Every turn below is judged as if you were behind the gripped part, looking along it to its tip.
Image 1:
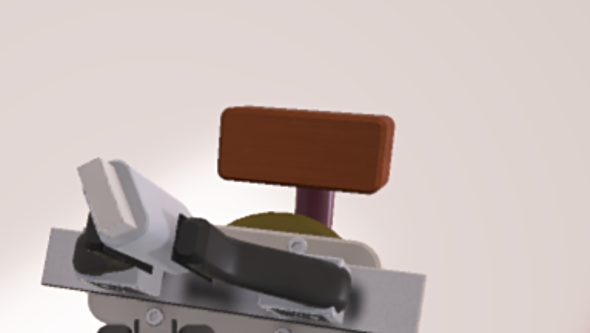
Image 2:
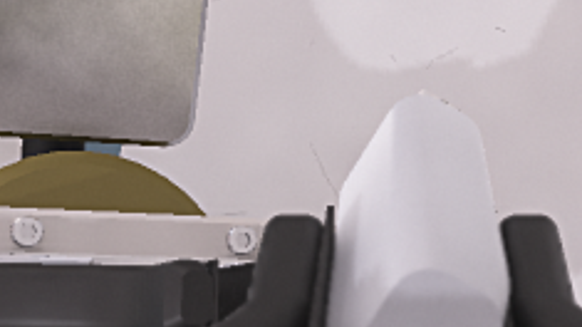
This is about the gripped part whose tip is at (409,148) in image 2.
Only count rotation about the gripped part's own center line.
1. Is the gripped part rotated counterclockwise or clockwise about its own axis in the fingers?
clockwise
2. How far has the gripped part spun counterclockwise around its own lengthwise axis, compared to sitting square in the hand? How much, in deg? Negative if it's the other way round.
-32
